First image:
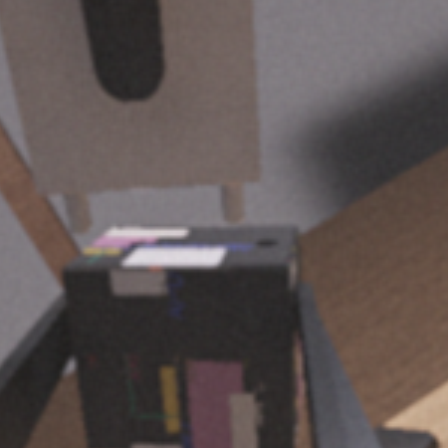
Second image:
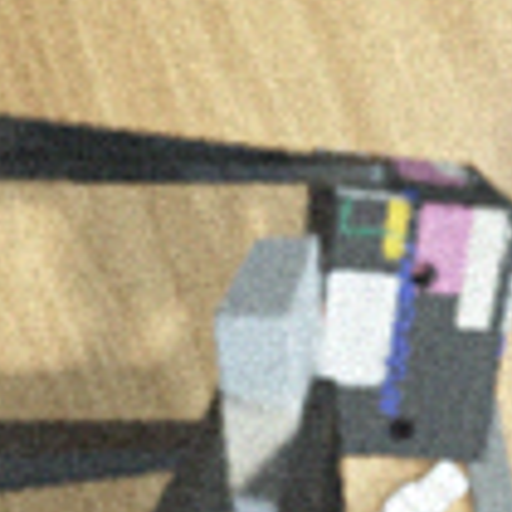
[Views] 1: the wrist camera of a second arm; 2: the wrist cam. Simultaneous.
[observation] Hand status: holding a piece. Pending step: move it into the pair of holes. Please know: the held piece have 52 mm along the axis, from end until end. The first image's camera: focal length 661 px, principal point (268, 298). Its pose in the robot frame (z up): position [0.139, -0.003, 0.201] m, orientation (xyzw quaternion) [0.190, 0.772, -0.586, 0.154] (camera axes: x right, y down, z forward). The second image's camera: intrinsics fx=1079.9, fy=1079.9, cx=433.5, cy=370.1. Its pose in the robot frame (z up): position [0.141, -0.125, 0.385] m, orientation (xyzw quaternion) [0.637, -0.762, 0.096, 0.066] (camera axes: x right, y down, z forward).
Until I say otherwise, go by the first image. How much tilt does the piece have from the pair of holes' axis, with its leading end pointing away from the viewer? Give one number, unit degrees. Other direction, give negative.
9
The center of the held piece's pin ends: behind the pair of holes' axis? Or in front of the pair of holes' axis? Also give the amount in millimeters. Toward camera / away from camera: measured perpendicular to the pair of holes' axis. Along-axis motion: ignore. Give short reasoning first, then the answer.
The first image: leading end at (158, 225), pair of holes at (202, 243)
The second image: leading end at (301, 343), pair of holes at (412, 354)
Let g be the gap along the axis, d the offset away from the first image's camera, and s the offset to the right in the first image
s ≈ -9.9 mm
In the first image it looks 4.5 mm out along the axis: 0.97 g + 0.26 d + 0.01 s = 4.5
In the second image it looks -17.6 mm across the axis (right is positive): 0.96 d - 0.29 s = -17.6
Solving: g = 10.5 mm, d = -21.3 mm
Final answer: 21.3 mm in front
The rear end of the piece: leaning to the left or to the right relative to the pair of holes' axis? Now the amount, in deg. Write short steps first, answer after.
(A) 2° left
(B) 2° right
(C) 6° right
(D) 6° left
Leading end at (158, 225)
20 mm back along its center line: (146, 133)
If it were straight, that would be at (149, 130)
The difference has a component of 3.1 px to the left
At about 4.97 px/mm, that's 3.1 / 4.97 = 0.6 mm
Its rear end leans asin(0.6 / 20) = 2° that way, so its leading end points to the right
Final answer: A
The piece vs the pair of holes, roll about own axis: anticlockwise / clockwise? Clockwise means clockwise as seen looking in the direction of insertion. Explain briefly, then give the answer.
Across its leading end, its midline runs from (70, 231) to (245, 219)
Matched to the pair of holes, that would run from (74, 225) to (244, 225)
So it's rolled about 10° anticlockwise
Final answer: Anticlockwise
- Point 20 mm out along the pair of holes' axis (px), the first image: (197, 164)
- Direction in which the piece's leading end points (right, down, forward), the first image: [0.04, 0.87, 0.49]
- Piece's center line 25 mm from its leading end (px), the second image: (286, 396)
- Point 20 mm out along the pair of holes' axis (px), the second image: (430, 394)
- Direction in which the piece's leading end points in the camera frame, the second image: [-0.02, -0.37, 0.93]
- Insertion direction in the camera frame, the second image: [-0.18, -0.37, 0.91]
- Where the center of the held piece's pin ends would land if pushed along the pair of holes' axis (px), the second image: (297, 324)
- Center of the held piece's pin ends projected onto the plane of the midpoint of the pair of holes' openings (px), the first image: (162, 271)
